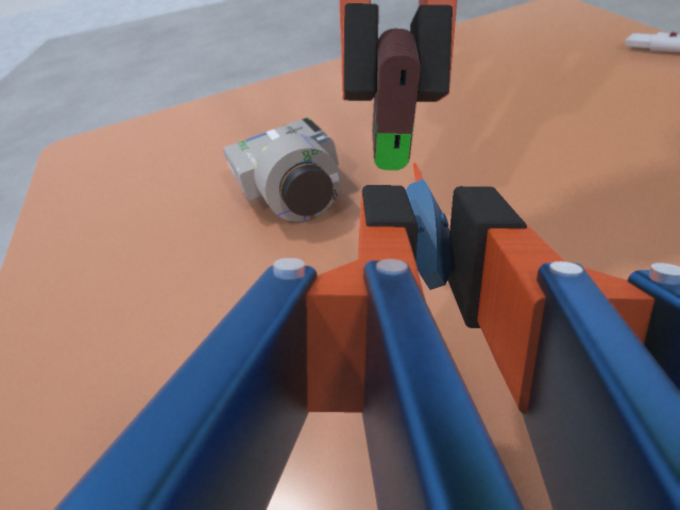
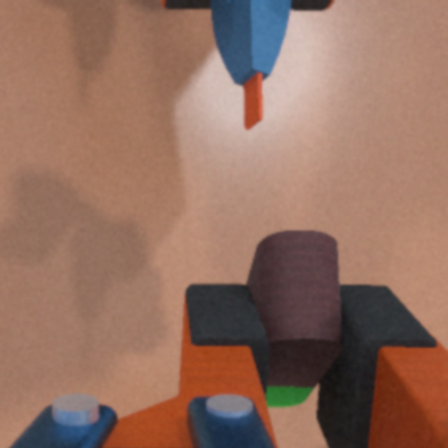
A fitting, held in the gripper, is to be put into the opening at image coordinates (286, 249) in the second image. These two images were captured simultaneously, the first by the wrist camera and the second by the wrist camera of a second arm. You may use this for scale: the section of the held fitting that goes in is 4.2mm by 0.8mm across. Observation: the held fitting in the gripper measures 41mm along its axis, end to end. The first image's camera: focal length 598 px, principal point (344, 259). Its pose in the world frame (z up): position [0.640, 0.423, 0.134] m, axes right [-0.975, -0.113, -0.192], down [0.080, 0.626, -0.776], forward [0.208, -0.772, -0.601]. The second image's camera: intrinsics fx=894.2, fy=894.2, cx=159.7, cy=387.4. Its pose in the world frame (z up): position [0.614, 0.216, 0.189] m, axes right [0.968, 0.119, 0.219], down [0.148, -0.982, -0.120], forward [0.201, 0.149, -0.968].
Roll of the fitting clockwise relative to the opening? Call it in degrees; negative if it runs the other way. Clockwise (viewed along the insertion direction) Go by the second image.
-29
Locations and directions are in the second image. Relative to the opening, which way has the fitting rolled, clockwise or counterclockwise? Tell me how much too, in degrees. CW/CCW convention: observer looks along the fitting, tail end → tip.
counterclockwise, 29 degrees
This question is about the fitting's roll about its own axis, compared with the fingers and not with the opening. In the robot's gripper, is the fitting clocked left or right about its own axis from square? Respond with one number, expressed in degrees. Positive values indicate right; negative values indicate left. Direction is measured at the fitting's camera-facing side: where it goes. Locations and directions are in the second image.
29
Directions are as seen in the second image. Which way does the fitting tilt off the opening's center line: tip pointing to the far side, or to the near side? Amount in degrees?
0 degrees
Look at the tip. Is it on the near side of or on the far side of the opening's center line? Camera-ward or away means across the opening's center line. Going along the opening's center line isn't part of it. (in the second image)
far side
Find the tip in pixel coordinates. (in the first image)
(417, 168)
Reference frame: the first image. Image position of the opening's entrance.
(403, 78)
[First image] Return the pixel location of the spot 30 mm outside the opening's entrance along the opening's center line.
(411, 138)
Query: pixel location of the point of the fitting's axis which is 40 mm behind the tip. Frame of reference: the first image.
(433, 279)
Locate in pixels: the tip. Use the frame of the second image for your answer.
(253, 124)
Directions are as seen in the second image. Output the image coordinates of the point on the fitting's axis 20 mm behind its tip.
(251, 20)
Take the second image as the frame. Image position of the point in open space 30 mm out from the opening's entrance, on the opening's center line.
(280, 69)
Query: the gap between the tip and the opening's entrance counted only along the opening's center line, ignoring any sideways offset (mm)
27.2 mm
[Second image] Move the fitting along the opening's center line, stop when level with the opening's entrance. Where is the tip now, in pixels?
(257, 277)
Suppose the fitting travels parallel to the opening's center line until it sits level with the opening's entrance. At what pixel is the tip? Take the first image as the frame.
(409, 113)
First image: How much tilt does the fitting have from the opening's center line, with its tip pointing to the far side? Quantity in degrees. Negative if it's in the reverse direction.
0
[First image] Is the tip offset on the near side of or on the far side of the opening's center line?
far side
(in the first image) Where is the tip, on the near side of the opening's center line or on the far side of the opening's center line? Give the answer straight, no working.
far side
